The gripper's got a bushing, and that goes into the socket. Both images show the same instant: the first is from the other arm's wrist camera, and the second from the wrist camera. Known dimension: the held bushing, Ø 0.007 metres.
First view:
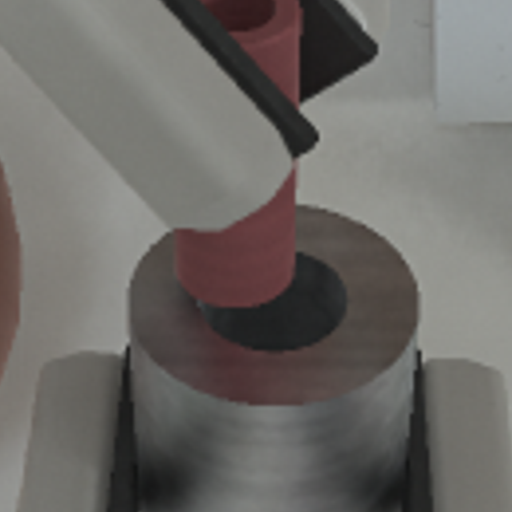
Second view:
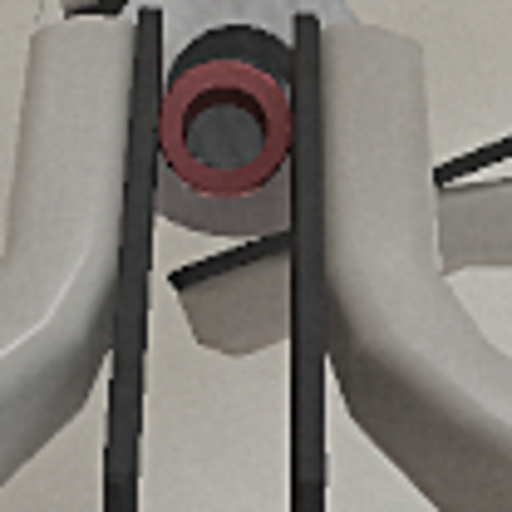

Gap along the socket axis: 0.9 mm
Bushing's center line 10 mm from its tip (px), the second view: (224, 134)
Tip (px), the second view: (224, 141)
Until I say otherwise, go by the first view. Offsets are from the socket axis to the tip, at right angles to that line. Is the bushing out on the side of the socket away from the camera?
Yes
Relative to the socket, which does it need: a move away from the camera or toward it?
toward
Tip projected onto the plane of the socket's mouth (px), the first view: (235, 277)
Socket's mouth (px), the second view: (237, 96)
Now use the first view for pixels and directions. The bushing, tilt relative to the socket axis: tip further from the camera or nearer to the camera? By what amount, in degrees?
0°
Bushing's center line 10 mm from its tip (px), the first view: (234, 137)
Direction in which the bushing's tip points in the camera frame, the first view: [-0.03, 0.87, 0.50]
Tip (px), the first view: (234, 266)
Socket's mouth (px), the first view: (273, 298)
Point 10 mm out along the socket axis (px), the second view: (238, 85)
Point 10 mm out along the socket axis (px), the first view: (275, 170)
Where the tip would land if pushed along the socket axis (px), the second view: (225, 142)
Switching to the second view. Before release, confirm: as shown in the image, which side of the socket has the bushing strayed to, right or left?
Left
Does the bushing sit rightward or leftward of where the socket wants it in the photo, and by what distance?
Leftward, 0.7 mm
